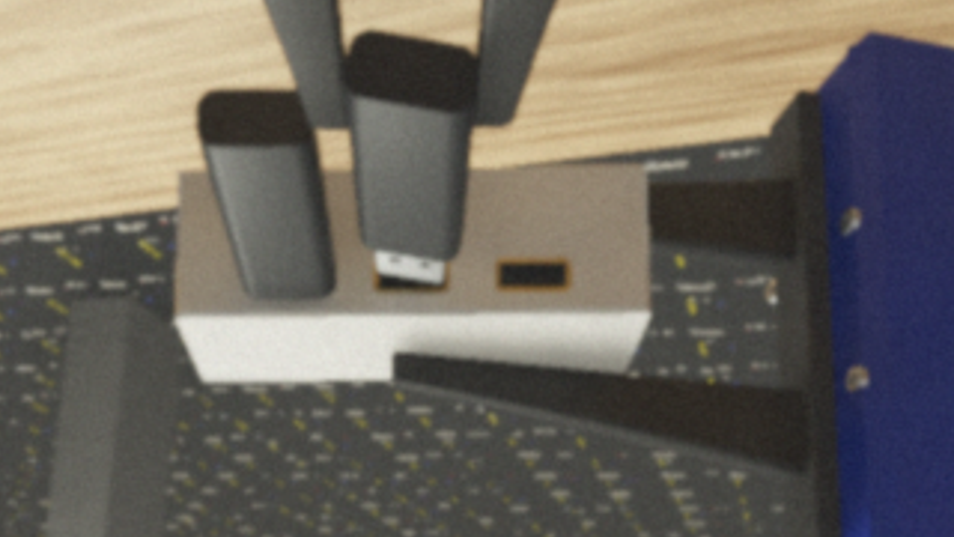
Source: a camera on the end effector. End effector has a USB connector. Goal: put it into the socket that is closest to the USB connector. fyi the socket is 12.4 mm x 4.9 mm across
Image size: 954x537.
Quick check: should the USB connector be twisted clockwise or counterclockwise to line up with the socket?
counterclockwise

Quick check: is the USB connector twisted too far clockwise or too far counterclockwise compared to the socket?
clockwise

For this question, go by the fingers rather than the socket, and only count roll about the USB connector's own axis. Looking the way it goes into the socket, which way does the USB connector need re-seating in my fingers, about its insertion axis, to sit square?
Counterclockwise

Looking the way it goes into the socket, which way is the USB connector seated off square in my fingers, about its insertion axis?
Clockwise

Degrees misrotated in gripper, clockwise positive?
+10.4°

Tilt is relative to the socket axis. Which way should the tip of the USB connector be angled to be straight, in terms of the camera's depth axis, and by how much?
Toward the camera, 5.9°

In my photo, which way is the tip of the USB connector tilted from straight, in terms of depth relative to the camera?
Away from the camera

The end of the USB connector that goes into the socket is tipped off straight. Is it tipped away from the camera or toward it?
away
